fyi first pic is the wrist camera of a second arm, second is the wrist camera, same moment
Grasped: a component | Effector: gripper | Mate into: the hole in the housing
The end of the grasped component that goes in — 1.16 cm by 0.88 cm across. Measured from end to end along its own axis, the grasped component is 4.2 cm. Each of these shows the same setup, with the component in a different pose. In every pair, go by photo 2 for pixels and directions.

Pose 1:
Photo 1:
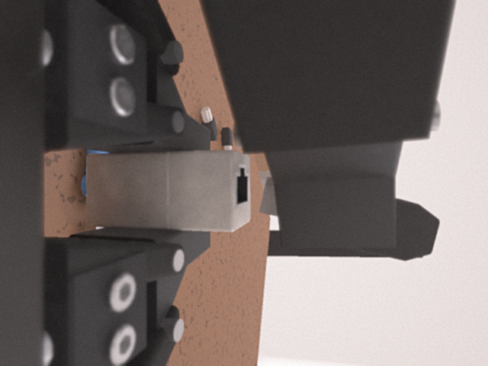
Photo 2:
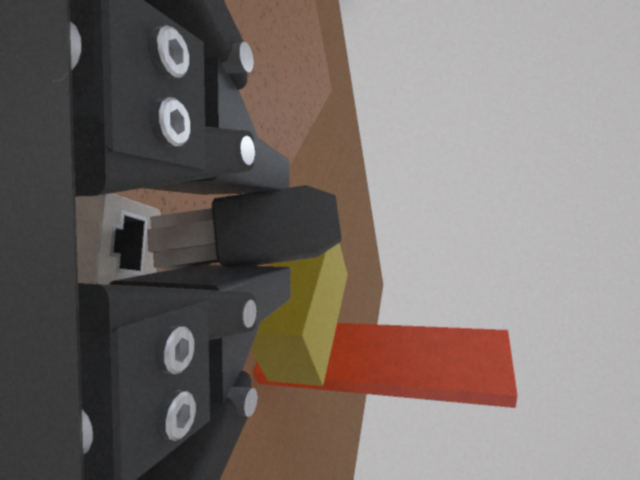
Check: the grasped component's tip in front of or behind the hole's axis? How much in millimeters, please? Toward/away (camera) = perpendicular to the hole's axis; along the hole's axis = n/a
1.9 mm behind

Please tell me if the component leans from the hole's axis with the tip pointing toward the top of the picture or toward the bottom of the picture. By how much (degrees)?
7 degrees down

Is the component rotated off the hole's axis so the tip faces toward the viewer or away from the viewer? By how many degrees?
14 degrees toward

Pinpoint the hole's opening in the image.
(132, 243)

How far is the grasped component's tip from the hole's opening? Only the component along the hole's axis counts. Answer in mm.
5.3 mm

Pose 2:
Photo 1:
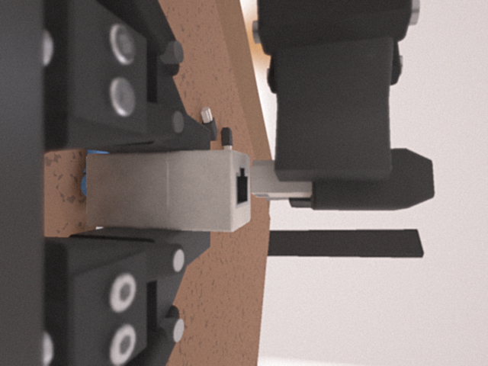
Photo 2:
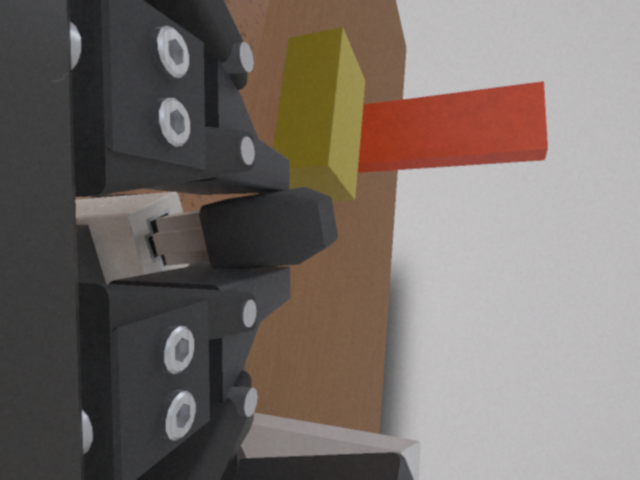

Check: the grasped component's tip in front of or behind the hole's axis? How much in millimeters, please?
1.9 mm in front

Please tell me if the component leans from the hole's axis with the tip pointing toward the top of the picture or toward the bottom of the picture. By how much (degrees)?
4 degrees down

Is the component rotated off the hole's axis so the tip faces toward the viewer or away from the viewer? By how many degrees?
2 degrees away

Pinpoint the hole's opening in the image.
(165, 239)

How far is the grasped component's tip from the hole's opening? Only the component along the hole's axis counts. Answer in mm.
2.9 mm

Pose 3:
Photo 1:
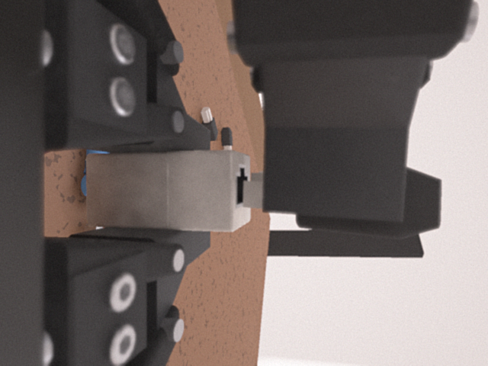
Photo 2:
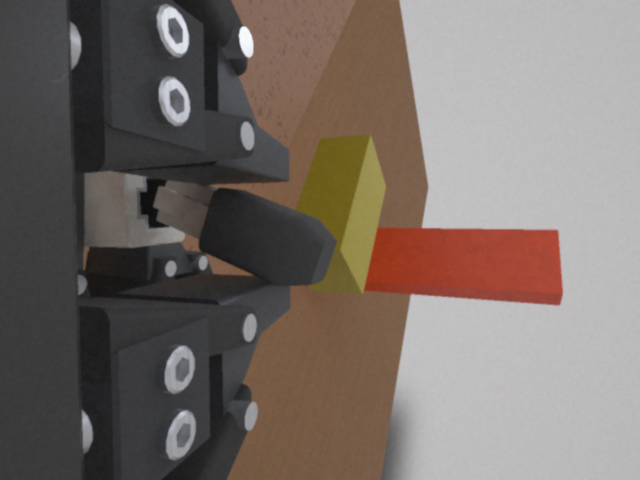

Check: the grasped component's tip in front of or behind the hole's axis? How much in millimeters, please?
1.2 mm behind

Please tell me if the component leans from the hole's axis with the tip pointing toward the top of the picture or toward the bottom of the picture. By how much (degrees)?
20 degrees up

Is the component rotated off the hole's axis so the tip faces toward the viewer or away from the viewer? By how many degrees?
0 degrees

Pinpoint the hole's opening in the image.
(157, 203)

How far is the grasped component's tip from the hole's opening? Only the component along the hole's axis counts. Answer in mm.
3.1 mm
